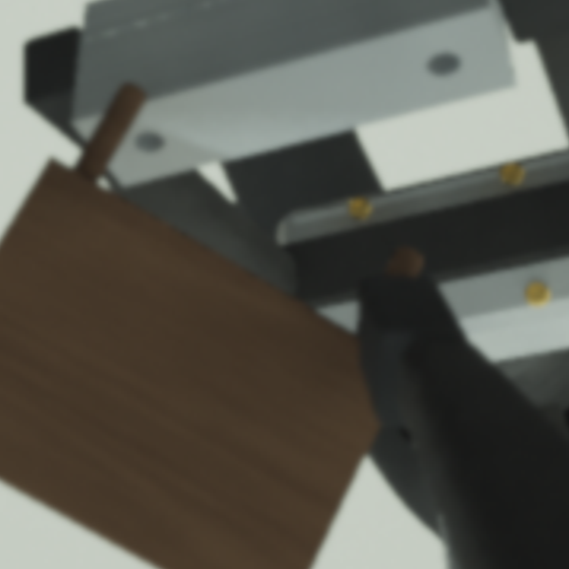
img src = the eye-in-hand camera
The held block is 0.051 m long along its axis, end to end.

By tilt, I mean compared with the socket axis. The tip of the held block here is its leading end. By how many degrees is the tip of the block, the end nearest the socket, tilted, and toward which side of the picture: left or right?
29° to the right
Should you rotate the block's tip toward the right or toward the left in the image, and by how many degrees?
Toward the left, 29°
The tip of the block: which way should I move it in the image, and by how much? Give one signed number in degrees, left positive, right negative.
29°
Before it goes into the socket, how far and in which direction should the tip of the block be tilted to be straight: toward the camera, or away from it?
17° away from the camera
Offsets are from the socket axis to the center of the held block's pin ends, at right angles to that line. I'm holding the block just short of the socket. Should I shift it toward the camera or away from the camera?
I should shift it toward the camera.
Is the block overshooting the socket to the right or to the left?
left
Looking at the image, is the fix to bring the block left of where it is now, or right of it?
The fix is to bring it right.
